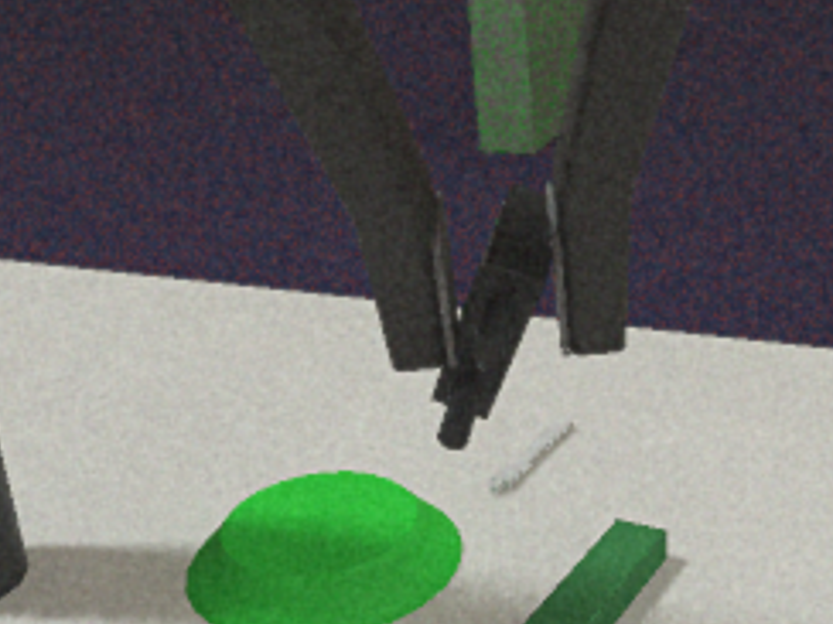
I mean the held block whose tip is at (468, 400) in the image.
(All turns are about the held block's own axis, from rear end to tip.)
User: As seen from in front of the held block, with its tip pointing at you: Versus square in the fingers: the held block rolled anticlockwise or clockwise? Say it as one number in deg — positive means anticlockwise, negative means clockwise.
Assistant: -24
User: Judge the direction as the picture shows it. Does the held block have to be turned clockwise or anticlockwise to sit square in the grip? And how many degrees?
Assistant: 24 degrees anticlockwise
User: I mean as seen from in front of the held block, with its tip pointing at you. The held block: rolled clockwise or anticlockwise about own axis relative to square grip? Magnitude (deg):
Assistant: 24 degrees clockwise
